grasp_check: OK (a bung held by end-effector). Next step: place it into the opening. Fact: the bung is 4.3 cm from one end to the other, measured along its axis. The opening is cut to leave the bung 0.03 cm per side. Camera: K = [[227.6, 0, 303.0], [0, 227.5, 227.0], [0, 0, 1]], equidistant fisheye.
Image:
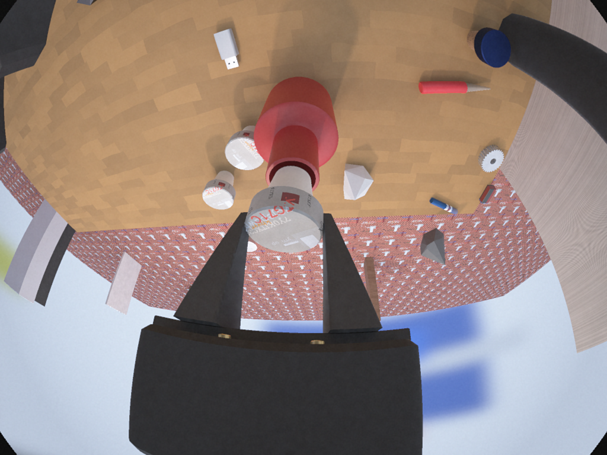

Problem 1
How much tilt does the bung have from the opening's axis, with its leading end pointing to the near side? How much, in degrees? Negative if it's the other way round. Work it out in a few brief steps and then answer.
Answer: If it were straight, the bung would be seen about 42° from end-on
It's seen about 43° from end-on
Its tail end leans 43 - 42 = 1° to the far side, so its leading end points to the near side
Final answer: 1
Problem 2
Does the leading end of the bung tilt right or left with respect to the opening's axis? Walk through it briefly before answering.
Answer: Leading end at (292, 180)
30 mm back along its center line: (286, 215)
If it were straight, that would be at (289, 215)
The difference has a component of 3.6 px left
At about 1.73 px/mm, that's 3.6 / 1.73 = 2.1 mm
Its tail end leans asin(2.1 / 30) = 4° that way, so its leading end points right
Final answer: right
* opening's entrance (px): (292, 179)
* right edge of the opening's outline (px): (315, 181)
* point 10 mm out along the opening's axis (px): (291, 189)
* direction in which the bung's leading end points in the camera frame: [0.09, -0.80, 0.59]
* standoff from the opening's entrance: 1.0 mm
